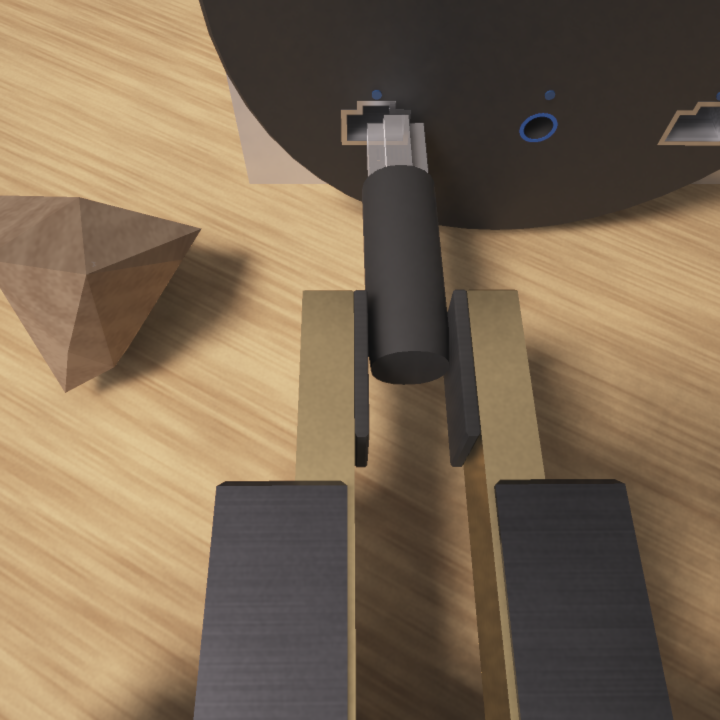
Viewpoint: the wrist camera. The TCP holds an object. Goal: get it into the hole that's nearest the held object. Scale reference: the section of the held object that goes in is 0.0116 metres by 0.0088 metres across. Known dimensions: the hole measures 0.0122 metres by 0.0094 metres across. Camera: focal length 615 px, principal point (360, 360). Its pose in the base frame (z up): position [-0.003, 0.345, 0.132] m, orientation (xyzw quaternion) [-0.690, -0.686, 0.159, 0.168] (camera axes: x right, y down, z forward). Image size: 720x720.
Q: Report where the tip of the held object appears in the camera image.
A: (394, 134)
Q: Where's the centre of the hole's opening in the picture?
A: (375, 127)
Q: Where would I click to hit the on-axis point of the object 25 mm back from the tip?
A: (400, 228)
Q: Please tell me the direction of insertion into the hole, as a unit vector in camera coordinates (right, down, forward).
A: [-0.01, -0.89, 0.45]
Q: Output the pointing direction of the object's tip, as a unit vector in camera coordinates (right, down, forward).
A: [-0.02, -0.89, 0.45]
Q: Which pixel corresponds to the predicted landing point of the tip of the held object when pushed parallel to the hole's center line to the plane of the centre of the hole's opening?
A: (394, 128)
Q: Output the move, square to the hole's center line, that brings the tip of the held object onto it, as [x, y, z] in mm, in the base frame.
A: [0.0, -4.0, 0.3]
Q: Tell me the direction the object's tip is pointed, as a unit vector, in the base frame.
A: [-1.00, -0.01, 0.00]
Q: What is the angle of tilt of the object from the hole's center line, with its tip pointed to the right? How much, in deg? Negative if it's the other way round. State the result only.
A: -1
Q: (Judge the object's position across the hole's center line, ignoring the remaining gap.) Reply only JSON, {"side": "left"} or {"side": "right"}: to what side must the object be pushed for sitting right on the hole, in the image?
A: {"side": "left"}
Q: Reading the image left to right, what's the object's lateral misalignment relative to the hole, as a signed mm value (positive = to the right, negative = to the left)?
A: +4.0 mm
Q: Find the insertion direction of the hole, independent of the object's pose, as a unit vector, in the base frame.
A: [-1.00, 0.00, 0.00]
